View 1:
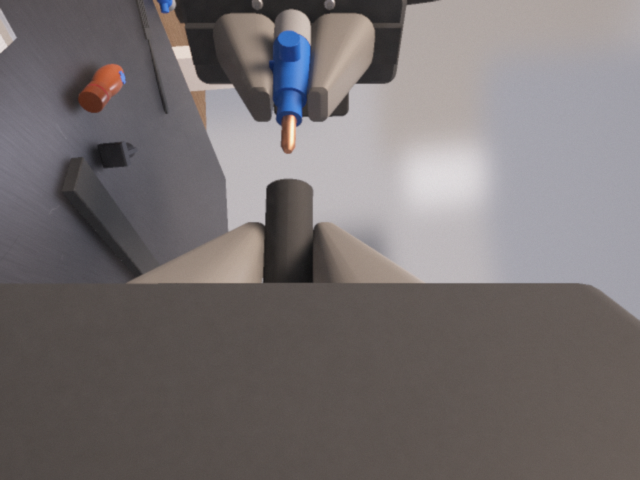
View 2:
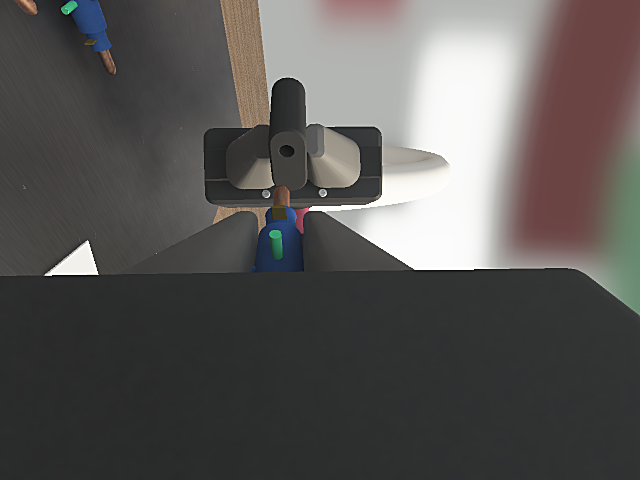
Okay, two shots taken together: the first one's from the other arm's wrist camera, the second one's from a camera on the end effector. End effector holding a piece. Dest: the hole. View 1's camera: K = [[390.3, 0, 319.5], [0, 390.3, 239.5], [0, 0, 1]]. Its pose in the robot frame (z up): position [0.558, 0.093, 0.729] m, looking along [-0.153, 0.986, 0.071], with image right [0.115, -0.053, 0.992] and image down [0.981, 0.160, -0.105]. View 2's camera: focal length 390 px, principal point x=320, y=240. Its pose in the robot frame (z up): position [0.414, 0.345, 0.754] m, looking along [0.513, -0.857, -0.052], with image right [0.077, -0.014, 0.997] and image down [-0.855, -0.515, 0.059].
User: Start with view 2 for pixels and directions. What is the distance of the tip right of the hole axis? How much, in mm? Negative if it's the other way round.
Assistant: -1
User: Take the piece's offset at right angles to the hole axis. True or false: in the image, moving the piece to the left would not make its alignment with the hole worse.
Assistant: False
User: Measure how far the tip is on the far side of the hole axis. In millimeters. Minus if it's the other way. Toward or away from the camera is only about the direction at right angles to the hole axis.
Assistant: -1
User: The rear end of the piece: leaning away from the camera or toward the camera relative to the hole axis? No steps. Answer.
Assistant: toward
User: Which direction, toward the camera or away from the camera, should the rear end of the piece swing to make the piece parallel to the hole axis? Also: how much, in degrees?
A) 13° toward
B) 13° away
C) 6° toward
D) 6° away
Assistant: D
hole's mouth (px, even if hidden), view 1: x=290, y=204
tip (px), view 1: x=287, y=151
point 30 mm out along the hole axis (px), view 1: x=291, y=130
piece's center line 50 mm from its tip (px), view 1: x=291, y=51
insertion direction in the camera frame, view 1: [0.00, 0.96, -0.27]
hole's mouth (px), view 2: x=286, y=151
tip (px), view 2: x=281, y=188
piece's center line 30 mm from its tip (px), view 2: x=279, y=250
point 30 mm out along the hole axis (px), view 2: x=285, y=207
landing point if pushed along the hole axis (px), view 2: x=282, y=150
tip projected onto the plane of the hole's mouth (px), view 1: x=286, y=204
